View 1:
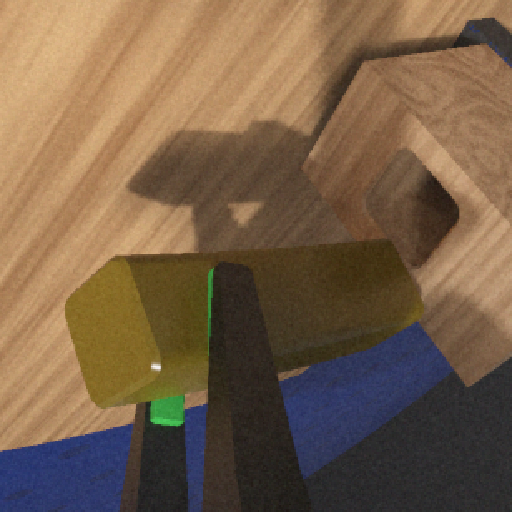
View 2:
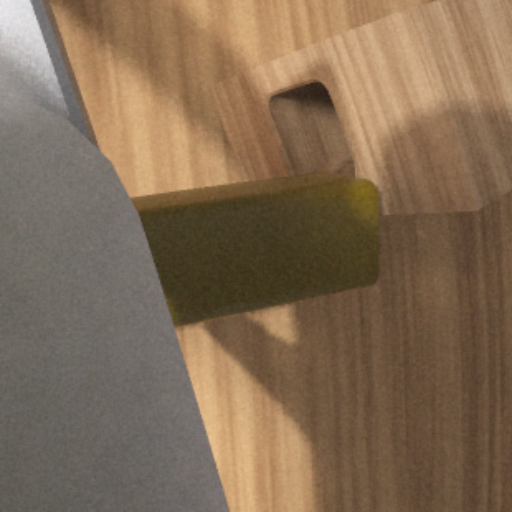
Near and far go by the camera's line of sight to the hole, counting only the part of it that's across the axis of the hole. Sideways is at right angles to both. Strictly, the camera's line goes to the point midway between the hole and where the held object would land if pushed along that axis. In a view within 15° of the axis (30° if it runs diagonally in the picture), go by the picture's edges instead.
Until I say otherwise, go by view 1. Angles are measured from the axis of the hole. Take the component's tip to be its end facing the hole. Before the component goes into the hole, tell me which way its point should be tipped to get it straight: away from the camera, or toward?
Toward
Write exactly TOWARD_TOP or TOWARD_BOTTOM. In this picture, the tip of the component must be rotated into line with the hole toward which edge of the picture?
TOWARD_TOP
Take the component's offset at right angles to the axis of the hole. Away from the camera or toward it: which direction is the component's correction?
Toward the camera.
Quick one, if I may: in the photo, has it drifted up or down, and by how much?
Down, 13.2 mm
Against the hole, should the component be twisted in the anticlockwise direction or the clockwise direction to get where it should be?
anticlockwise
